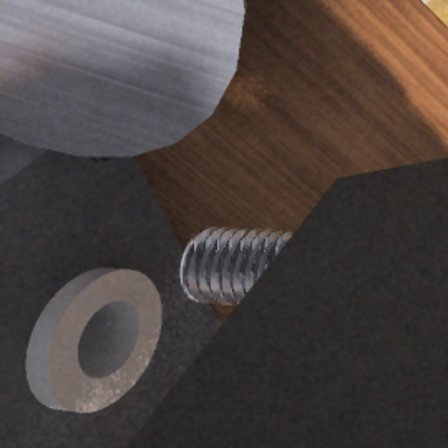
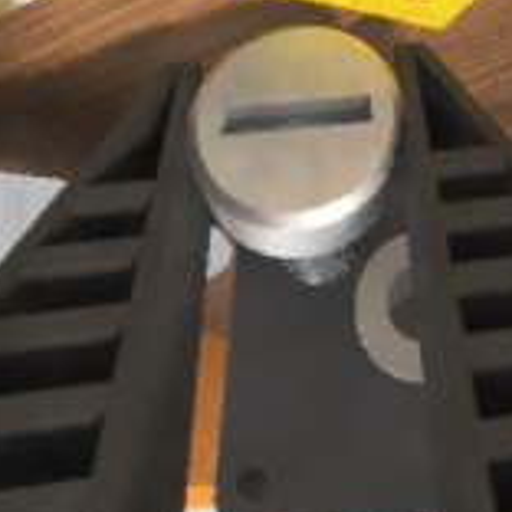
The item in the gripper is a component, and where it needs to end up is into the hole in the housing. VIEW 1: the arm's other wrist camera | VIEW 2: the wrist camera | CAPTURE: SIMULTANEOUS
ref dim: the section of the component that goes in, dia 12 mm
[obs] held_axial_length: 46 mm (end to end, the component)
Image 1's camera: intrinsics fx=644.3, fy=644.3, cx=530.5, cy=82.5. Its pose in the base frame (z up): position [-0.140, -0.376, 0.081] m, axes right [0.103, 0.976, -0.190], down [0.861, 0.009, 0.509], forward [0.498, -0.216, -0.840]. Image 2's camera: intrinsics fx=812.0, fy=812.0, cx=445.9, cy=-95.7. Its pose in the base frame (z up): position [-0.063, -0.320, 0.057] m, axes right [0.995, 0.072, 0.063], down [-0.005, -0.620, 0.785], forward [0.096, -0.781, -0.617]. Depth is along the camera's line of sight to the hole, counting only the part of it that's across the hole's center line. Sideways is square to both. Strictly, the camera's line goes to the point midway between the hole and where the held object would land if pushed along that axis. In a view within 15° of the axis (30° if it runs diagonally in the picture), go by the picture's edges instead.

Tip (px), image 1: (205, 262)
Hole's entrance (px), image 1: (110, 338)
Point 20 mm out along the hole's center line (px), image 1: (211, 349)
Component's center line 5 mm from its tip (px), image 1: (233, 264)
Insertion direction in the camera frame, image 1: [-0.98, -0.01, 0.22]
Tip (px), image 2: (318, 242)
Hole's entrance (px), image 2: (422, 301)
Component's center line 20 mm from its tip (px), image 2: (311, 197)
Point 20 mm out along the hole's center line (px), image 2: (429, 269)
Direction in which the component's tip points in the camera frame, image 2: [-0.07, 0.62, 0.78]
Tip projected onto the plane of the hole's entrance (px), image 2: (325, 282)
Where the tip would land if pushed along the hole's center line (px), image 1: (84, 253)
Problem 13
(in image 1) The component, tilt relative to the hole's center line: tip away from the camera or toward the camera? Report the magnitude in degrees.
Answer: 0 degrees
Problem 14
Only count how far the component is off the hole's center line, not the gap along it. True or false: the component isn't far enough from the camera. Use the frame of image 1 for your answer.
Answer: True
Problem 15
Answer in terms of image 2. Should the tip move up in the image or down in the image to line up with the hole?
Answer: Down
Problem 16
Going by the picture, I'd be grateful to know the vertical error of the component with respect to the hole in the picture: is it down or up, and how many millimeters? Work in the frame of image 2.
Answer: Up, 2.6 mm
